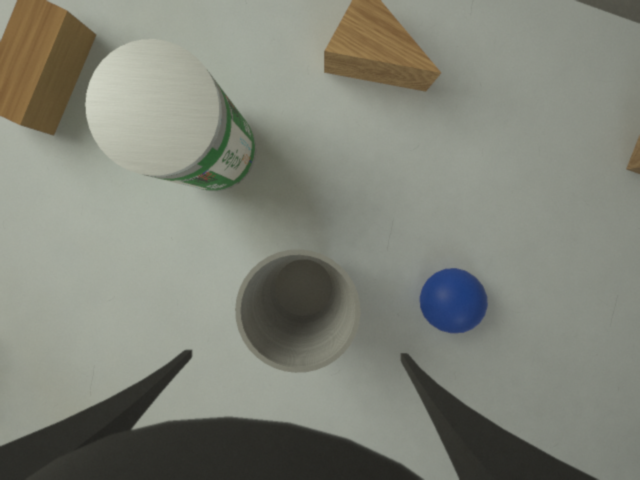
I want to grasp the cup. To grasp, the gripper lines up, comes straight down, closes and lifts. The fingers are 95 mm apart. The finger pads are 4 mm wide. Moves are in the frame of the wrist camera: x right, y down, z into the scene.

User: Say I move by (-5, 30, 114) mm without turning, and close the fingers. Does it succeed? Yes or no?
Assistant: No

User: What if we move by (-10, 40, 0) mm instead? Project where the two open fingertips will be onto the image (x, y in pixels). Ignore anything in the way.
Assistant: (169, 441) and (377, 444)

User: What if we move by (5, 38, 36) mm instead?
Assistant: (224, 400) and (394, 403)
